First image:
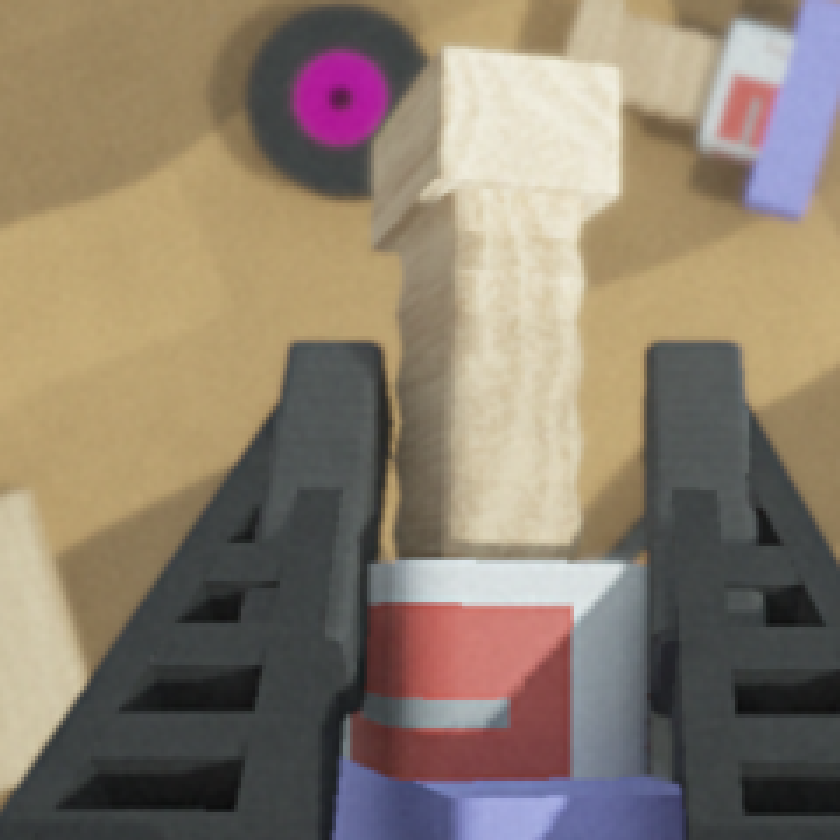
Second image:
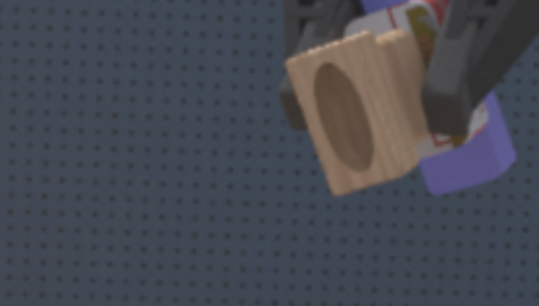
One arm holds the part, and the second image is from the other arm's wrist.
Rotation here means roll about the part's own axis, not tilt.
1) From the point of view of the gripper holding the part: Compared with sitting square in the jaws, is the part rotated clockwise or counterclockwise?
Clockwise
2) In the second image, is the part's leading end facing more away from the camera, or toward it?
Toward
